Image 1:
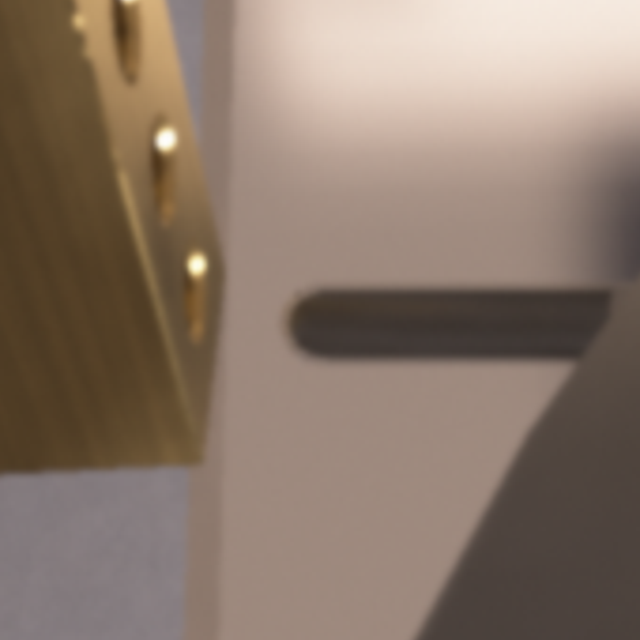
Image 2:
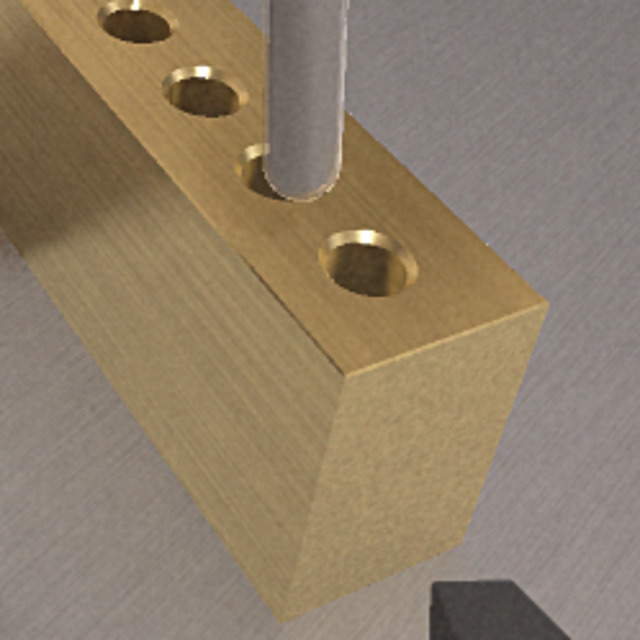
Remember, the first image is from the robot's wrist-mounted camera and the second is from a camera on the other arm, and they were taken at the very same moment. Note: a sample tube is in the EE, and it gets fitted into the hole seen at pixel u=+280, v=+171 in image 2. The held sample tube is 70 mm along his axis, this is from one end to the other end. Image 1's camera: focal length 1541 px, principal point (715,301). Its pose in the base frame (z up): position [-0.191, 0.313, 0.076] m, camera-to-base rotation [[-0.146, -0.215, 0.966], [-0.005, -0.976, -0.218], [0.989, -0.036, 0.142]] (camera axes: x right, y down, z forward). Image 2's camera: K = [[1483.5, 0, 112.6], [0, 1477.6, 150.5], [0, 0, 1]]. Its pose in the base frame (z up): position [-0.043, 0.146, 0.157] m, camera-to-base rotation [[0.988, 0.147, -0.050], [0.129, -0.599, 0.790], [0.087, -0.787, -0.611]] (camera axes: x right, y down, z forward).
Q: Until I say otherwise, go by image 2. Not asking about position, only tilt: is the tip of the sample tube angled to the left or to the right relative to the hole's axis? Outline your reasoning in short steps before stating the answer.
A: Tip at (301,192)
20 mm back along its center line: (304,40)
If it were straight, that would be at (333,42)
The difference has a component of 28.6 px to the left
At about 9.84 px/mm, that's 28.6 / 9.84 = 2.9 mm
Its back end leans asin(2.9 / 20) = 8° that way, so its tip points to the right
Answer: Right
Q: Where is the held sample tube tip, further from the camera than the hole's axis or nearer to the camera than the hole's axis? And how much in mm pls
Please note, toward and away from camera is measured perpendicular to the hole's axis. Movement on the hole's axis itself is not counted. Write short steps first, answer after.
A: Image 2: tip at (301,192), hole at (280,171)
Image 1: tip at (282,324), hole at (164,168)
Let g be the gap along the axis, d the offset away from image 2's camera, and s the offset to the right in image 2
s ≈ 2.8 mm
In image 2 it looks -1.9 mm out along the axis: 0.79 g + 0.61 d - 0.01 s = -1.9
In image 1 it looks 16.4 mm across the axis (down is positive): -1.0 d - 0.04 s = 16.4
Solving: g = 10.4 mm, d = -16.5 mm
Answer: 16.5 mm nearer
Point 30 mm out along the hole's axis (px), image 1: (468,161)
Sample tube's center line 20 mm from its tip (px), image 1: (475,324)
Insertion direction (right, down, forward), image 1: [-0.99, 0.04, -0.14]
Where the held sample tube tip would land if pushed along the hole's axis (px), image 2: (286,261)
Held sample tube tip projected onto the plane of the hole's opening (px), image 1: (179,328)
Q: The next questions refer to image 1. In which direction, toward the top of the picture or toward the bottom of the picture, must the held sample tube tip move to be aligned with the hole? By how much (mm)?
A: 16.2 mm up
